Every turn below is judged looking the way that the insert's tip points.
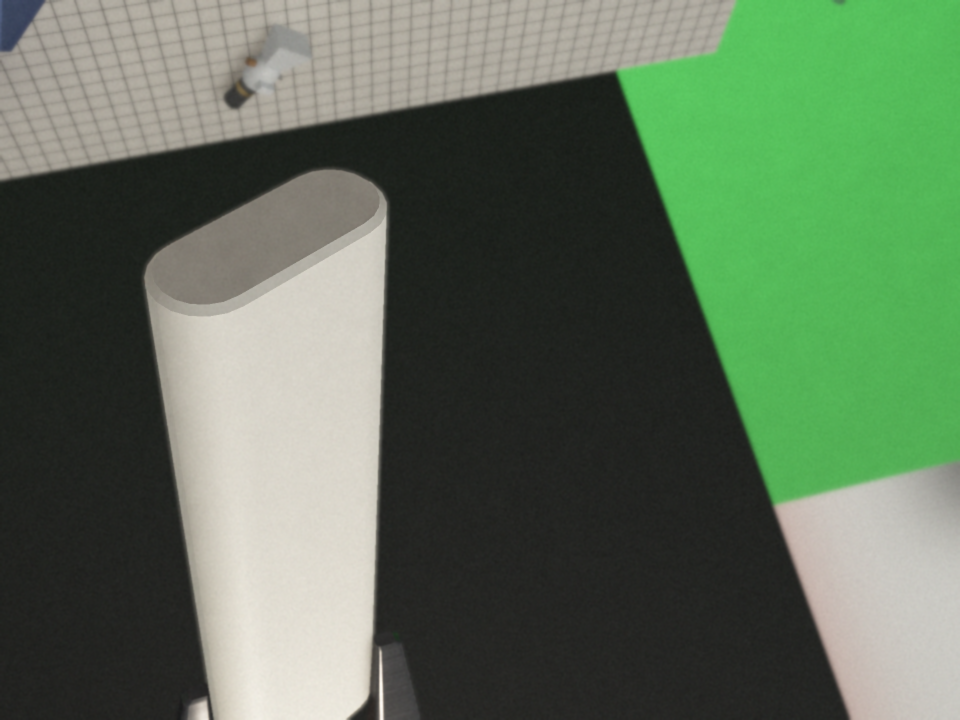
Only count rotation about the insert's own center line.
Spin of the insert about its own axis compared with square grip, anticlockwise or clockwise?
clockwise
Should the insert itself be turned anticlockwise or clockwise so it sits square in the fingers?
anticlockwise
